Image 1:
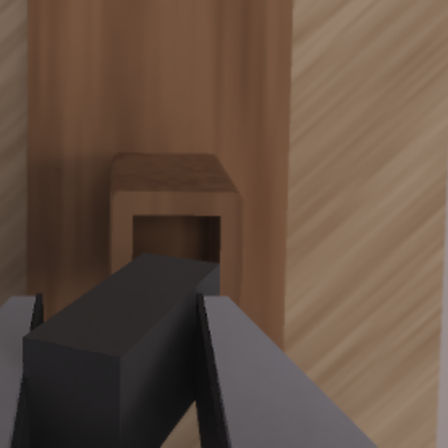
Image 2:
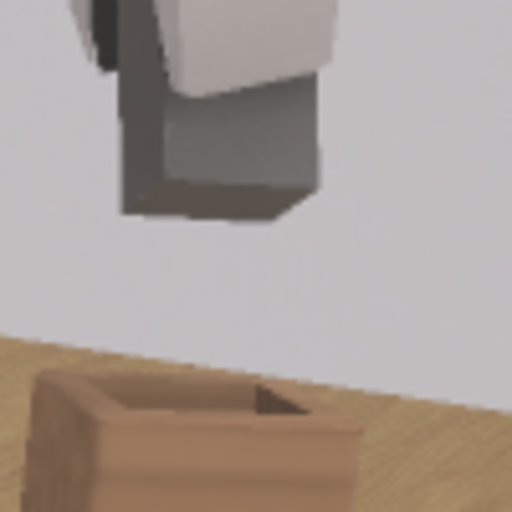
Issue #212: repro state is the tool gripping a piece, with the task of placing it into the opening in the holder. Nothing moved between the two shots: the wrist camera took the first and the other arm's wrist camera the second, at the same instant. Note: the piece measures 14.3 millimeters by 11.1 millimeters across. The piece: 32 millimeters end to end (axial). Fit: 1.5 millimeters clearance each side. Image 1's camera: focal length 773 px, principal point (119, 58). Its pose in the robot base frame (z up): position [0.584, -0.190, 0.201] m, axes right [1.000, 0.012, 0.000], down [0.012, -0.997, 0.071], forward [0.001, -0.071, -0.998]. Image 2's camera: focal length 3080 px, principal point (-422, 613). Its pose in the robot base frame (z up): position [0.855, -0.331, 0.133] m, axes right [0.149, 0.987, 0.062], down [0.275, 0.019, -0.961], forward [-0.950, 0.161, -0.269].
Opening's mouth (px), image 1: (176, 268)
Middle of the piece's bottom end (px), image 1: (180, 309)
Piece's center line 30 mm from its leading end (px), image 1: (78, 409)
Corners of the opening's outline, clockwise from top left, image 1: (132, 214), (221, 215), (218, 321), (131, 320)
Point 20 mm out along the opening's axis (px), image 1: (186, 319)
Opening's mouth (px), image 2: (194, 395)
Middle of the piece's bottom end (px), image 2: (219, 202)
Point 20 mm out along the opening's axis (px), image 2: (221, 174)
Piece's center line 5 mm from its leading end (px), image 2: (217, 148)
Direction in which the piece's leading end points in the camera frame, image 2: [-0.01, 0.99, -0.16]
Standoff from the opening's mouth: 1.75 cm
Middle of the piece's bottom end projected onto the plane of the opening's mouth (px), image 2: (196, 394)
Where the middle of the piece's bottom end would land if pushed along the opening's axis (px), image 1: (171, 266)

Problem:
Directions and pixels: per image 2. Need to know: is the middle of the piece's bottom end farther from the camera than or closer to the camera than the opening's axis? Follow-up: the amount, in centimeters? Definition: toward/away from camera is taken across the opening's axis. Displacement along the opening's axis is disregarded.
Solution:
Farther, 0.07 cm

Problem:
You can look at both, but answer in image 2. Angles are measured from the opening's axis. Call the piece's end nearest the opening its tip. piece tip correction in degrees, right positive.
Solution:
-8

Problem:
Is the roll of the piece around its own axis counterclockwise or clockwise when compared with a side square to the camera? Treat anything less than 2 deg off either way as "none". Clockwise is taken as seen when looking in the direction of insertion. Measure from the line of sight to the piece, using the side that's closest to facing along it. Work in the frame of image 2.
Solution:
Counterclockwise

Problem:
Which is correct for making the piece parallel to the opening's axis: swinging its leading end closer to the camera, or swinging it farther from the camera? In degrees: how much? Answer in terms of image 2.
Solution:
Farther, 24 deg
